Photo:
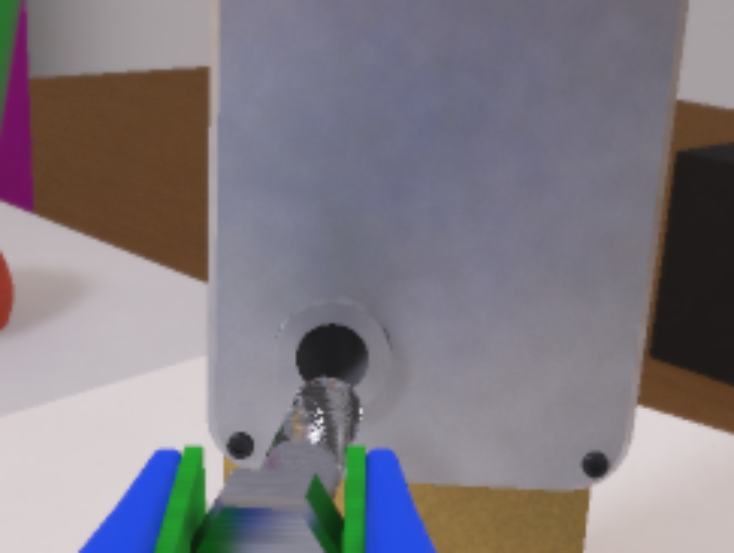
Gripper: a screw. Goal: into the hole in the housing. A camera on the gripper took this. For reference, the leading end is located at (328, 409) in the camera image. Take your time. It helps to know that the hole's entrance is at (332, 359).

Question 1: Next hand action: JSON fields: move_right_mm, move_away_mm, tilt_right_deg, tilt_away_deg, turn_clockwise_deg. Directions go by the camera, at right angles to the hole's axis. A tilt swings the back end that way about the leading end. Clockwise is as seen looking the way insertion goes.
{"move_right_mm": -0.3, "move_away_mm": -4.1, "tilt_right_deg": 5, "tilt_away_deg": 2, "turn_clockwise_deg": 0}
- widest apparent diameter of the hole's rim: 73 px
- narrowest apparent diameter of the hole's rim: 69 px
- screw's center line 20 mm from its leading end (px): (307, 457)
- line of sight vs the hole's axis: 19 degrees
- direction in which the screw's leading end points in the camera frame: [0.10, -0.32, 0.94]
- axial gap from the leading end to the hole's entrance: 9.8 mm
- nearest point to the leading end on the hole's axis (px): (329, 381)
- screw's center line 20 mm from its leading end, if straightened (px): (321, 465)
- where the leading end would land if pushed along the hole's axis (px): (331, 385)
